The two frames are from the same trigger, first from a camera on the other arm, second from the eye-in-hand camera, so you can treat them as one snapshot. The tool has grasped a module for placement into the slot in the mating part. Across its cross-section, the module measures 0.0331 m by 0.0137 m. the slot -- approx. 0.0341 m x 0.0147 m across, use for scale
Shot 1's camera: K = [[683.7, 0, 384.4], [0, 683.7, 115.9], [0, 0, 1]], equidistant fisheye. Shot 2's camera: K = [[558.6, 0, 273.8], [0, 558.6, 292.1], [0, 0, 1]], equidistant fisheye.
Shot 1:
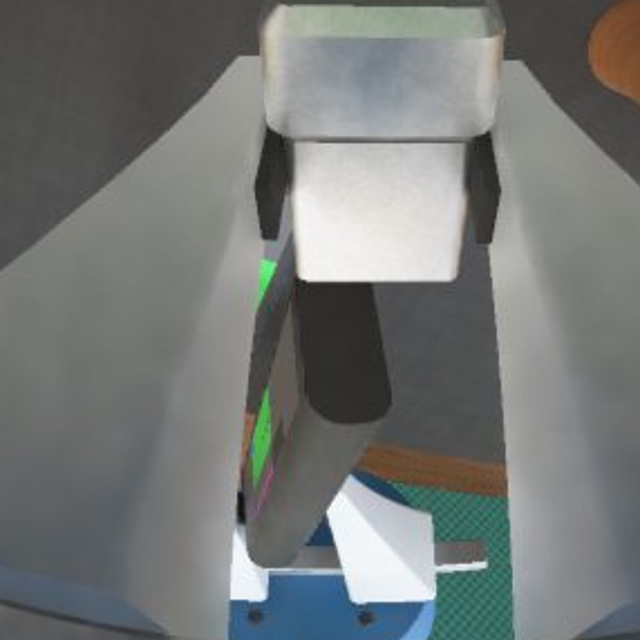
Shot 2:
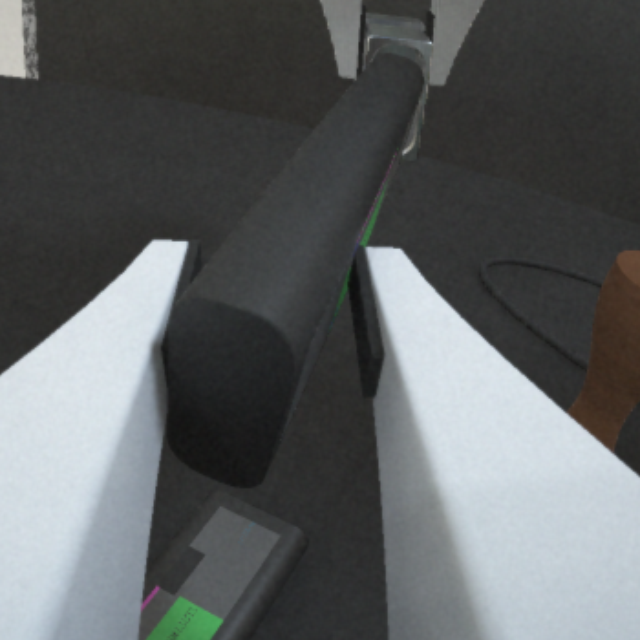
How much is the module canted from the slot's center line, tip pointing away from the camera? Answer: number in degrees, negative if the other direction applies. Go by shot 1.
-2

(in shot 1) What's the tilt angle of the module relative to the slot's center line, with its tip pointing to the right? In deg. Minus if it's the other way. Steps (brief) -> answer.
Tip at (341, 333)
50 mm back along its center line: (292, 453)
If it were straight, that would be at (348, 463)
The difference has a component of 54.9 px to the left
At about 4.57 px/mm, that's 54.9 / 4.57 = 12.0 mm
Its back end leans asin(12.0 / 50) = 14° that way, so its tip points to the right
Answer: 14

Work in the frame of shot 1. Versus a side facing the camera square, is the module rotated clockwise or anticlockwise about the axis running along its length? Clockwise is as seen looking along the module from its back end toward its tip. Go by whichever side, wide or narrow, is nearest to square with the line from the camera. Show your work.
Across its tip, its midline runs from (299, 332) to (381, 334)
Square to the camera, that would run from (301, 318) to (380, 348)
So it's rolled about 24° clockwise
Answer: clockwise

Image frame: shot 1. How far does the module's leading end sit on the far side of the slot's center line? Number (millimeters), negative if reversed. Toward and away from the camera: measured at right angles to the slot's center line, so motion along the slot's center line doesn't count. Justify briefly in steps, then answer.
Shot 1: tip at (341, 333), slot at (376, 176)
Shot 2: tip at (384, 118), slot at (394, 101)
Let g be the gap along the axis, d the offset away from shot 1's camera, and s the offset to the right in shot 1
s ≈ -5.6 mm
In shot 1 it looks 25.8 mm out along the axis: 0.76 g - 0.65 d - 0.03 s = 25.8
In shot 2 it looks 3.4 mm out along the axis: 0.32 g + 0.88 d + 0.36 s = 3.4
Solving: g = 29.7 mm, d = -4.7 mm
Answer: -4.7

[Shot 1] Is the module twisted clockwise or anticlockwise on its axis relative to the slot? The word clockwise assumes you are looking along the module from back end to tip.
clockwise

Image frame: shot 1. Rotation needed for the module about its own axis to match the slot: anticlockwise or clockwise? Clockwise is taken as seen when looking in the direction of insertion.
anticlockwise

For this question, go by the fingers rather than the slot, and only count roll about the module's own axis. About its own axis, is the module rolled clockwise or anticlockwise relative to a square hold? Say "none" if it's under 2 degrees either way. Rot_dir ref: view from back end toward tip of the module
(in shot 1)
clockwise
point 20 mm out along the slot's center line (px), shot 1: (375, 272)
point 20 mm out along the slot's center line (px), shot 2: (400, 124)
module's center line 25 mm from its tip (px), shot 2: (361, 158)
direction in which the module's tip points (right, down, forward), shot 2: [0.35, -0.59, 0.72]
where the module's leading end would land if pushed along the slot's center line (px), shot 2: (377, 84)
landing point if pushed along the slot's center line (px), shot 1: (335, 199)

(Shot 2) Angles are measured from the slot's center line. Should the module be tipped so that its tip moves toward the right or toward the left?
Its tip should move toward the left.

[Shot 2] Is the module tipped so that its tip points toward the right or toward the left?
Its tip points toward the right.
